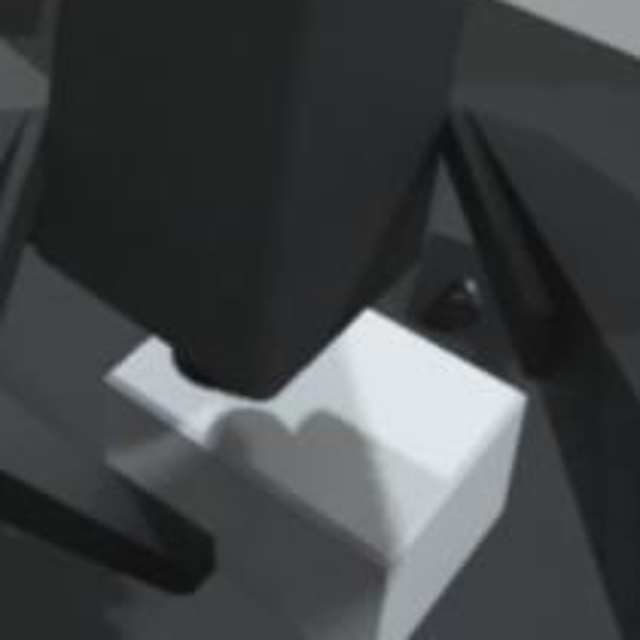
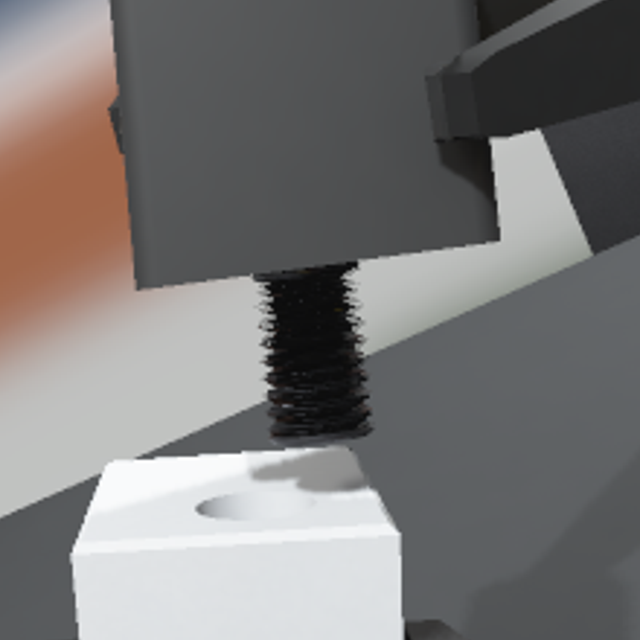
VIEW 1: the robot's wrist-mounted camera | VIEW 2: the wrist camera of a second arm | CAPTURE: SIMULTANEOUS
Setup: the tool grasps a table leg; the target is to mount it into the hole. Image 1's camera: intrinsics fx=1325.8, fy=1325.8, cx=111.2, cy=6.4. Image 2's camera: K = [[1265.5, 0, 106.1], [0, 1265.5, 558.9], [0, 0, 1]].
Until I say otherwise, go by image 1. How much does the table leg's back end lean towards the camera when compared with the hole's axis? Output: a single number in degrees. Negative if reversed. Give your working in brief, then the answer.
Leading end at [215, 358]
30 mm back along its center line: [255, 68]
If it were straight, that would be at [224, 68]
The difference has a component of 2.5 px further from the camera
At about 7.78 px/mm, that's 2.5 / 7.78 = 0.3 mm
Its back end leans asin(0.3 / 30) = 1° that way, so its leading end points nearer to the camera
Answer: -1

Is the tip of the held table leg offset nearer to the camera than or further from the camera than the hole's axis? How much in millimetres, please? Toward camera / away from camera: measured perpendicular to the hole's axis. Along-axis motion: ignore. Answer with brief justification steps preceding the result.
Image 1: leading end at [215, 358], hole at [245, 360]
Image 2: leading end at [321, 437], hole at [254, 505]
Let g be the gap along the axis, d the offset away from image 1's camera, and s the offset to the right in image 1
s ≈ -2.7 mm
In image 1 it looks 0.0 mm out along the axis: 0.68 g + 0.73 d + 0.01 s = 0.0
In image 2 it looks 4.7 mm out along the axis: 0.97 g - 0.14 d + 0.19 s = 4.7
Solving: g = 4.7 mm, d = -4.4 mm
Answer: 4.4 mm nearer

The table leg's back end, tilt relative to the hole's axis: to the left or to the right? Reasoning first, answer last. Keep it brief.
Leading end at [215, 358]
30 mm back along its center line: [255, 68]
If it were straight, that would be at [224, 68]
The difference has a component of 30.6 px to the right
At about 13.74 px/mm, that's 30.6 / 13.74 = 2.2 mm
Its back end leans asin(2.2 / 30) = 4° that way, so its leading end points to the left
Answer: right
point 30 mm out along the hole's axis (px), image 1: [259, 87]
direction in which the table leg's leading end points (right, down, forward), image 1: [-0.06, 0.85, 0.53]
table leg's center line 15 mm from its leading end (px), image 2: [301, 229]
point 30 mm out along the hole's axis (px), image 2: [231, 80]
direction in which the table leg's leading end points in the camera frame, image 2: [0.13, 0.97, 0.21]
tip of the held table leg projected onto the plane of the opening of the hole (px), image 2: [324, 499]
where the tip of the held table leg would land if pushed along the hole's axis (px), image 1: [213, 396]

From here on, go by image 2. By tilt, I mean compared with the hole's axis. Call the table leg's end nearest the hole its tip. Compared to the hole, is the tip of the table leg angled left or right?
Right.

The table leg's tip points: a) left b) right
b

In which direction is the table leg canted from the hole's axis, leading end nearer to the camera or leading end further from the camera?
nearer

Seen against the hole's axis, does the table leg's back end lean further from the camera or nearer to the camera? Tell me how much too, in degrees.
3° further
